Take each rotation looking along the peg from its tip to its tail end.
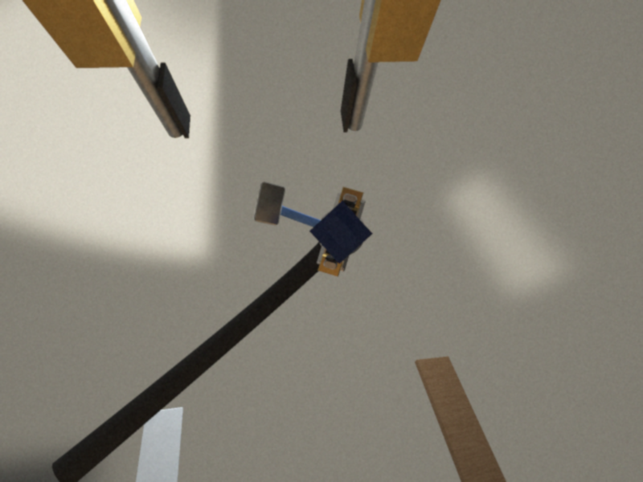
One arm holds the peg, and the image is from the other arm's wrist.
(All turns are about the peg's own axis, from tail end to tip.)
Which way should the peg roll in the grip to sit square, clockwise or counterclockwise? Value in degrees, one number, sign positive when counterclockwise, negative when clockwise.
30.8

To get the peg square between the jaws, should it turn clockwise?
no
